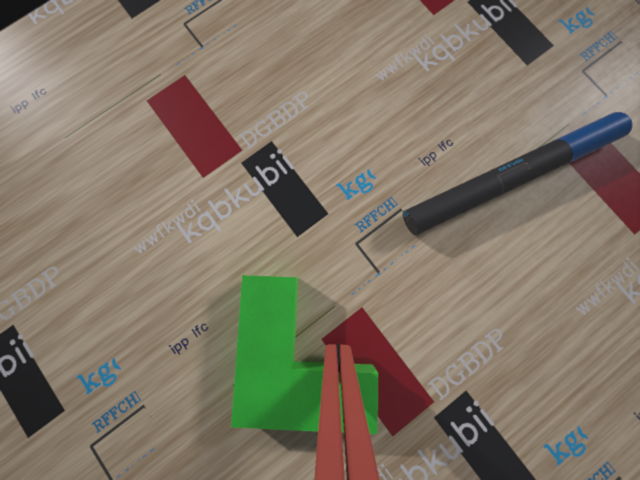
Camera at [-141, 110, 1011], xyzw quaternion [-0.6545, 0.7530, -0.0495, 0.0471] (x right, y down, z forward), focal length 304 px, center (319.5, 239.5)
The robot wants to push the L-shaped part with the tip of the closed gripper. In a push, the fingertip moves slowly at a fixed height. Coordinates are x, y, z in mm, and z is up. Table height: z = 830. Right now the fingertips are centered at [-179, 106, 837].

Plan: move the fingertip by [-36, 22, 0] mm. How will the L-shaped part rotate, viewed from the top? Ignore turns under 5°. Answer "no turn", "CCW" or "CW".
CW

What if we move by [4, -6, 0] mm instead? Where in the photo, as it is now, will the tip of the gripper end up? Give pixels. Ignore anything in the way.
[347, 339]

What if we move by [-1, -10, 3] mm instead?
[357, 349]
